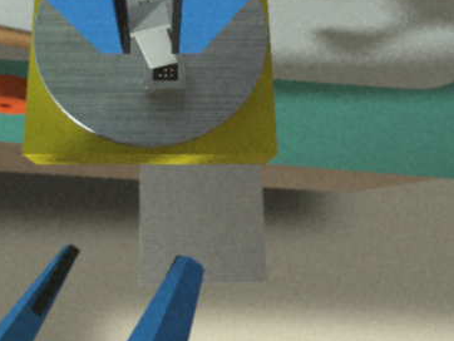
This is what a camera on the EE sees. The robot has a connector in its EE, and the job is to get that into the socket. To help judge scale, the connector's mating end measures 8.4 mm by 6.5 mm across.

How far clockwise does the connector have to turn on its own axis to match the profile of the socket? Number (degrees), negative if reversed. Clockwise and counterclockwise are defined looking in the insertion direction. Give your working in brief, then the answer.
Across its tip, its midline runs from [148, 59] to [176, 52]
Matched to the socket, that would run from [147, 56] to [176, 55]
So it's rolled about 11° counterclockwise
Answer: 11
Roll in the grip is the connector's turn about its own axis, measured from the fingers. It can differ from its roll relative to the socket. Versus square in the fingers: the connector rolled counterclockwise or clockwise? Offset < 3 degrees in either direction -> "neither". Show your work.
Across its tip, its midline runs from [148, 59] to [176, 52]
Square in the fingers, that would run from [147, 56] to [176, 55]
So it's rolled about 11° counterclockwise
Answer: Counterclockwise
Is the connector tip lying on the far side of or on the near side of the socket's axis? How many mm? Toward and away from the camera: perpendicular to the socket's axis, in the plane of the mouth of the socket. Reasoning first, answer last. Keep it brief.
Tip at [162, 55], socket at [165, 71]
Gap along the axis ≈ 23.3 mm
Pushed straight in, it lands at [162, 83]
Its miss has a component of 12.6 px to the near side
Scale that way ≈ 2.76 px/mm
Offset = 12.6 / 2.76 = 4.6 mm
Answer: 4.6 mm to the near side
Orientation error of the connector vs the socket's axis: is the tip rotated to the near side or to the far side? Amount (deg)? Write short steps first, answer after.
Tip at [162, 55]
20 mm back along its center line: [149, 23]
If it were straight, that would be at [162, 23]
The difference has a component of 0.7 px to the far side
At about 3.64 px/mm, that's 0.7 / 3.64 = 0.2 mm
Its rear end leans asin(0.2 / 20) = 1° that way, so its tip points to the near side
Answer: 1 degree to the near side
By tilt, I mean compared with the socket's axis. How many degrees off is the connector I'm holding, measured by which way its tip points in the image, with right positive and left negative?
9°
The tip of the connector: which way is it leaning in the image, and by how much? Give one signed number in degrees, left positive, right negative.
-9°
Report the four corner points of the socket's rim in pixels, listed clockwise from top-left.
[152, 61], [178, 61], [178, 80], [152, 80]
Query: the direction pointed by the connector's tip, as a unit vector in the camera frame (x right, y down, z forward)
[0.16, 0.27, 0.95]
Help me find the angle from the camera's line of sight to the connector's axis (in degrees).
26
